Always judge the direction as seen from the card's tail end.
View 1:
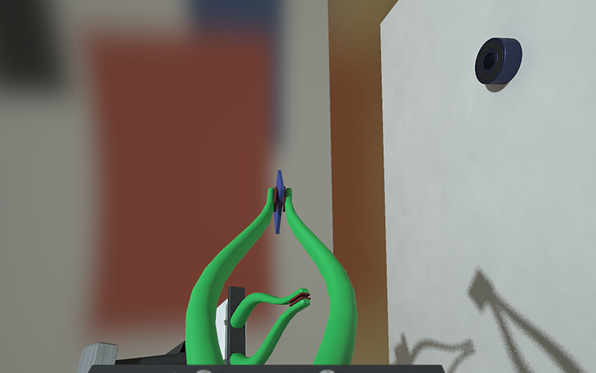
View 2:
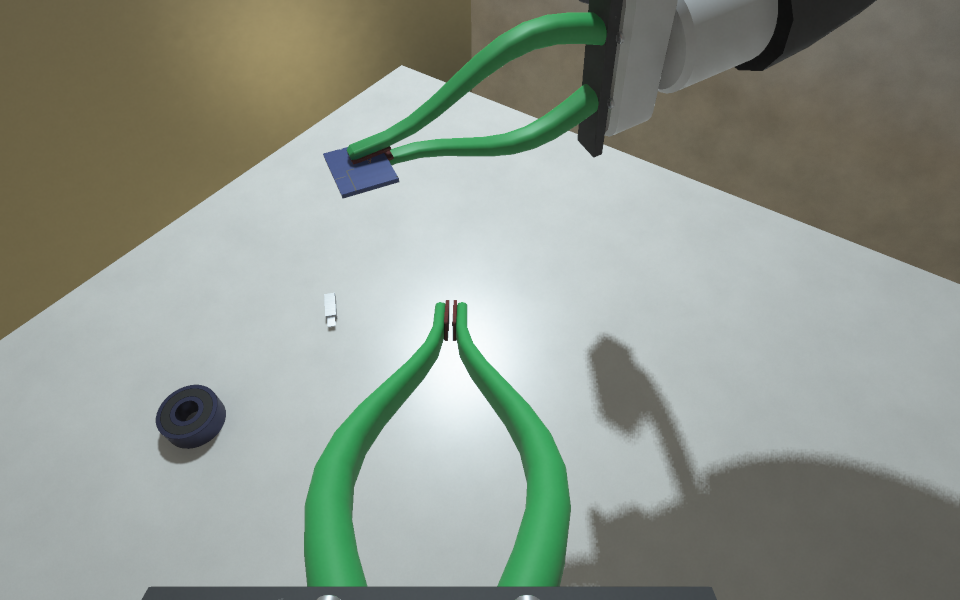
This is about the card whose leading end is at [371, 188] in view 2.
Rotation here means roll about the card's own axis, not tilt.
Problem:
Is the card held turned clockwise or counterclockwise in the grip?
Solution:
Counterclockwise
